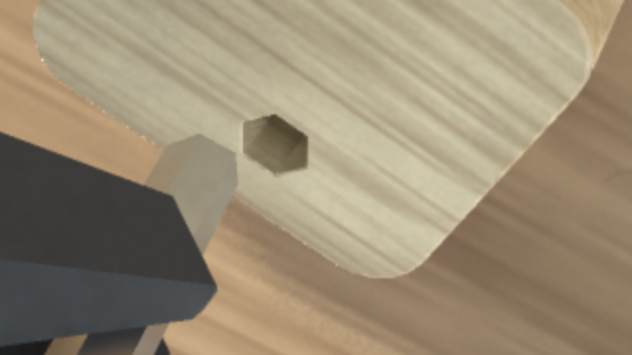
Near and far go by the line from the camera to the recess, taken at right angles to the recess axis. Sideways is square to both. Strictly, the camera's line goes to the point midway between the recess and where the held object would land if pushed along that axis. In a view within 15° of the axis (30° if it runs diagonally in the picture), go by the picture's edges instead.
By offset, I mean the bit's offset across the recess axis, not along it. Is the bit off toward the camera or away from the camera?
toward the camera

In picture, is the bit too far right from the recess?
No

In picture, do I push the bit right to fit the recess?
Yes

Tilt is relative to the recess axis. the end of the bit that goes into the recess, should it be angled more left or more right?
right

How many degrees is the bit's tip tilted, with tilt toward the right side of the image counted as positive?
-6.3°

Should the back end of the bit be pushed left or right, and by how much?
Left, 6.3°
